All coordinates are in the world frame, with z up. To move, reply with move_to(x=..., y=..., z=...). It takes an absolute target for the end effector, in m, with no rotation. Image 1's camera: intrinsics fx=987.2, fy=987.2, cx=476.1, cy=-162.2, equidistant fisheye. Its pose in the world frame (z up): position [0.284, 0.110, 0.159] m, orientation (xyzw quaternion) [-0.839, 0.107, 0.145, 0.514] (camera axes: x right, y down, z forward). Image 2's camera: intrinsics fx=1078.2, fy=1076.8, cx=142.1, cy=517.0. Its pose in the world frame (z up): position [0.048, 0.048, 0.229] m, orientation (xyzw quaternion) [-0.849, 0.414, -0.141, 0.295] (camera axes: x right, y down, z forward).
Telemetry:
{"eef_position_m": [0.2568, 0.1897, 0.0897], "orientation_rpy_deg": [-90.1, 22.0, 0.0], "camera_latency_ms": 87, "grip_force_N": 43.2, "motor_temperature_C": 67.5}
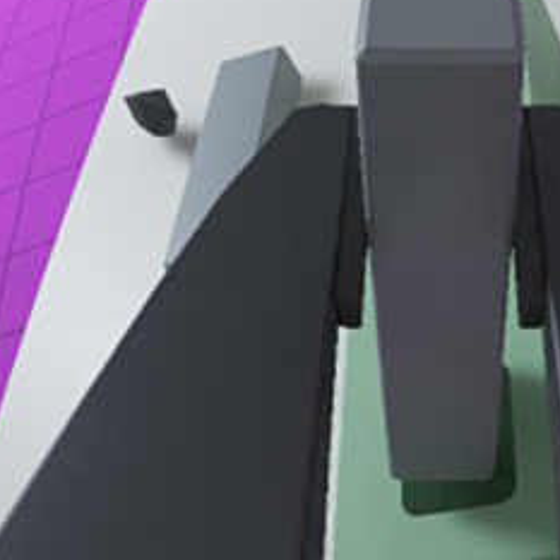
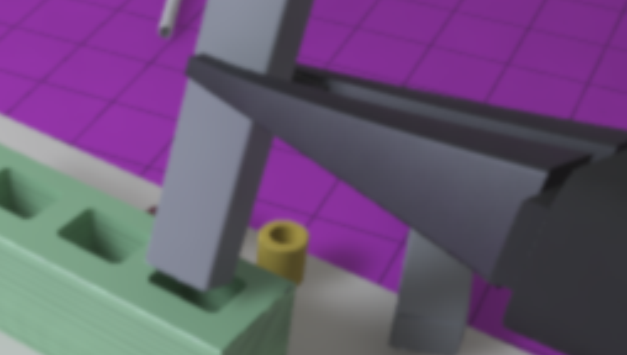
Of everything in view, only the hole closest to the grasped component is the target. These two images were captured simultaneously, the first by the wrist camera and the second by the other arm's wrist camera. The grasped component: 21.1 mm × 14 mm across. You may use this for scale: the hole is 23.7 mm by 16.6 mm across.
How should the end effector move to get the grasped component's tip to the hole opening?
move_to(x=0.2582, y=0.1875, z=0.0872)
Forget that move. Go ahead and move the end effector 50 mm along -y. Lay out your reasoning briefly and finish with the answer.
Now at [0.2568, 0.1897, 0.0897]
Move by [0.0000, -0.0500, 0.0000]
x: 0.2568 + 0.0000 = 0.2568
y: 0.1897 - 0.0500 = 0.1397
z: 0.0897 + 0.0000 = 0.0897
Answer: move_to(x=0.2568, y=0.1397, z=0.0897)
